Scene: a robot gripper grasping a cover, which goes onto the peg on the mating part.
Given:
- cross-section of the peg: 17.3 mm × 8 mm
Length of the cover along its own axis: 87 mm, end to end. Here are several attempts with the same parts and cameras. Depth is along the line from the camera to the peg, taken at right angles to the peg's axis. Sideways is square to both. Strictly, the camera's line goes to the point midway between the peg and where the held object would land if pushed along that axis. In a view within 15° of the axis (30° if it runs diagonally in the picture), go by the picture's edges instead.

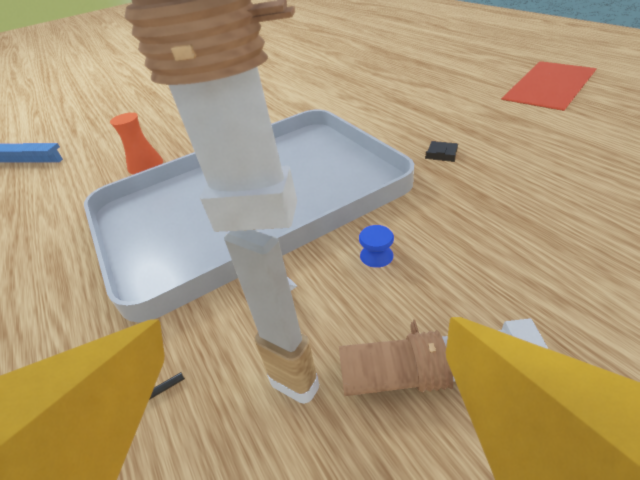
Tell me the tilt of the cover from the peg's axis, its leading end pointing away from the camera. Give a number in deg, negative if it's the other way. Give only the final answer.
-2
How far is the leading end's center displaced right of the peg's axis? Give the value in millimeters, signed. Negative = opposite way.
3.6
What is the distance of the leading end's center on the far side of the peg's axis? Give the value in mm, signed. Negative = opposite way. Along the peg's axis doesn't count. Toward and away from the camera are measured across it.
-3.0
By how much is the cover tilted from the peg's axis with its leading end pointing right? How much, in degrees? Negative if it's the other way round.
2
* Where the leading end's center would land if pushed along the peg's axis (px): [262, 237]

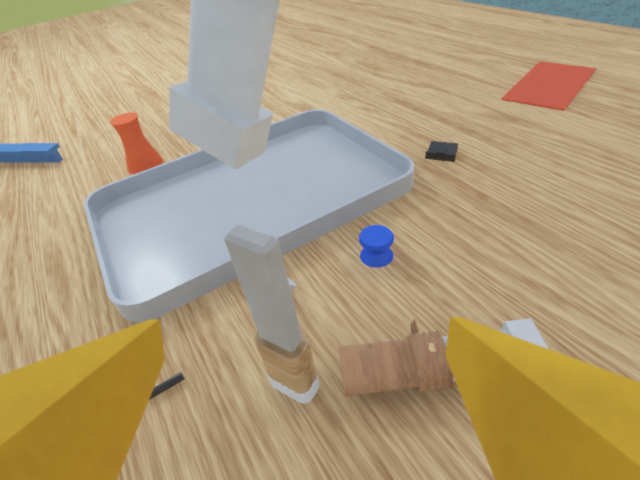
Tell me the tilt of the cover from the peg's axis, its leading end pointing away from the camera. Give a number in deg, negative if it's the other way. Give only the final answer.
9
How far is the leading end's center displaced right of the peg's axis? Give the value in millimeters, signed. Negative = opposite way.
-0.8
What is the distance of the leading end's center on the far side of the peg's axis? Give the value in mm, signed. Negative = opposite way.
5.6
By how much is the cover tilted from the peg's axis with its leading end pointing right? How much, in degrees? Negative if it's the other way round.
-20
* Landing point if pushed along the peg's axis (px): [243, 225]

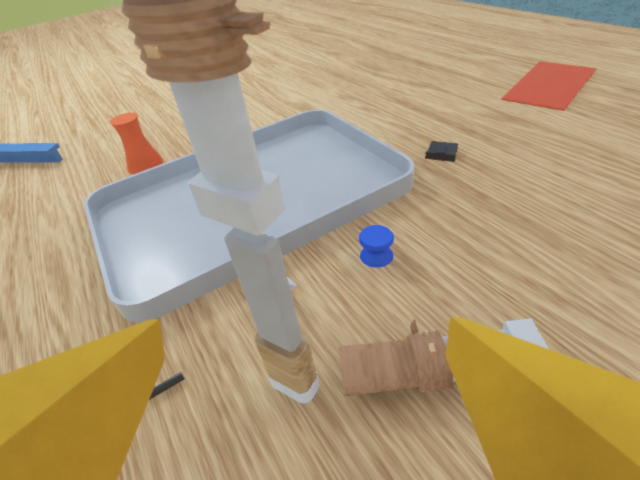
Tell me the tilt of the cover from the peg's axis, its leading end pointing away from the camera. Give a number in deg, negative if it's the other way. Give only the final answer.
0
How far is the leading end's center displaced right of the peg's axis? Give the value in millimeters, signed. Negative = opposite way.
0.0
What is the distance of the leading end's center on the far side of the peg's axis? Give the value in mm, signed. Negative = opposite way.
0.0
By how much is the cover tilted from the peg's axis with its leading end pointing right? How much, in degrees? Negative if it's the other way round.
0
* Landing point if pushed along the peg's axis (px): [249, 235]

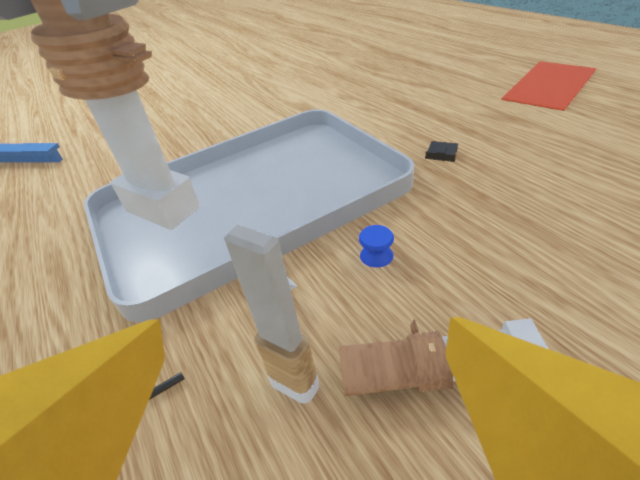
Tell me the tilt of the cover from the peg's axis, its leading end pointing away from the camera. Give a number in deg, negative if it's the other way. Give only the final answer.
1
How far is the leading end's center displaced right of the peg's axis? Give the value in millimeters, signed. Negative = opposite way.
-21.8
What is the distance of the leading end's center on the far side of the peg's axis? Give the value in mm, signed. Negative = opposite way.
23.5
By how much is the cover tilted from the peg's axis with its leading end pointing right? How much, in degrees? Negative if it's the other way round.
0
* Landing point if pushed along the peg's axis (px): [167, 218]

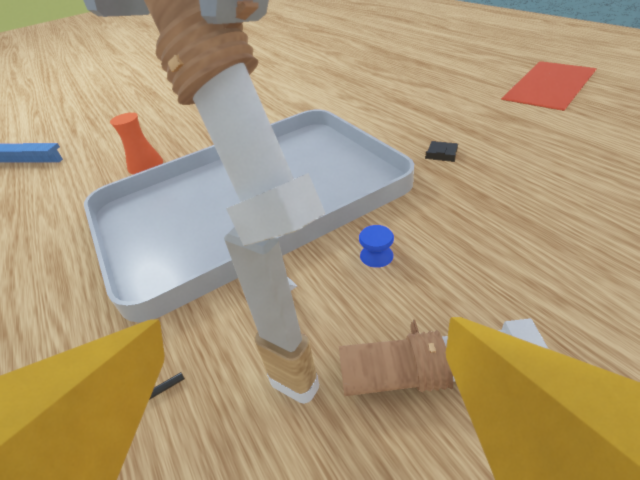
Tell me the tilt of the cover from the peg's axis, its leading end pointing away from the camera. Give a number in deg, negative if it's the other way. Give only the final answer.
-33
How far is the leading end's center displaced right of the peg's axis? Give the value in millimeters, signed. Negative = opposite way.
9.8
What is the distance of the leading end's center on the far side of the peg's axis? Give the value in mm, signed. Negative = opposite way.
-11.6
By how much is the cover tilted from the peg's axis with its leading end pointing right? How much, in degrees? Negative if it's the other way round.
10
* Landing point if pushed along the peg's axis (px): [288, 251]

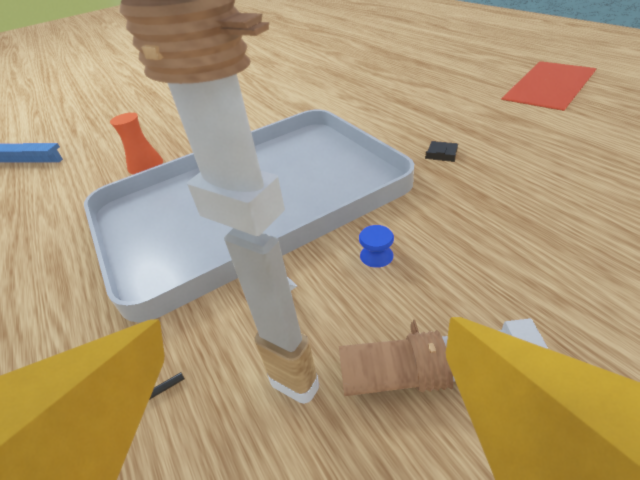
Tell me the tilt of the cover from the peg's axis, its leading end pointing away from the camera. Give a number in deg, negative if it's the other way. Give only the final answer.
0
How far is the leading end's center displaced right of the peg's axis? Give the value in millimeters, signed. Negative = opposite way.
-0.2
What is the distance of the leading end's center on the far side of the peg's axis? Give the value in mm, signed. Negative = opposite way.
-0.3
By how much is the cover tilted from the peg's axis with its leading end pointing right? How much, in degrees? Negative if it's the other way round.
0
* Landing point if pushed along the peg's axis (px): [249, 235]

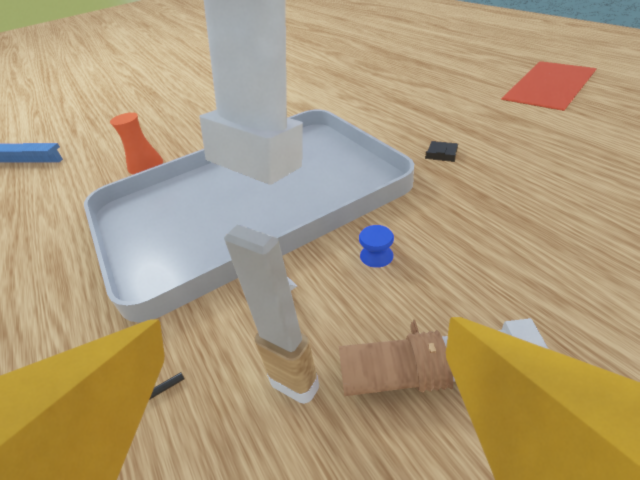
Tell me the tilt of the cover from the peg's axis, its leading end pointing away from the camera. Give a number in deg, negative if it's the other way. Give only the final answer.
-3
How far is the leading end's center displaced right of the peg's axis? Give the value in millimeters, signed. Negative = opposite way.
6.5
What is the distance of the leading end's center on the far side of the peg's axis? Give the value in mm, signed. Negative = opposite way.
-3.0
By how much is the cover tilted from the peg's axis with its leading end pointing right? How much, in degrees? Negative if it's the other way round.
-10
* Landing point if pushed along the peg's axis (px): [271, 235]

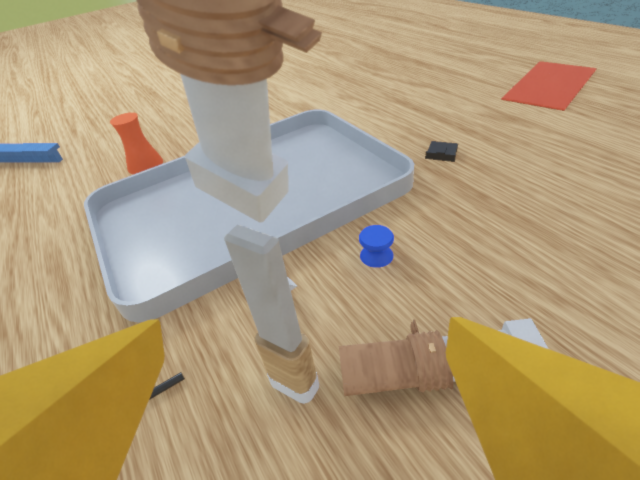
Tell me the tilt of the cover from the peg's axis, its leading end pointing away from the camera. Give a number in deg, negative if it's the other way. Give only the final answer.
19
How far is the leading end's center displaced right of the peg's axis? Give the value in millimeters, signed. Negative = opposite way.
1.7
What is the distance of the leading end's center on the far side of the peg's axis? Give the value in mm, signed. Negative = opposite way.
-2.0
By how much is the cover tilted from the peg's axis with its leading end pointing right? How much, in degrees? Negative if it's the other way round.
-4
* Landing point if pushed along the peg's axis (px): [256, 237]
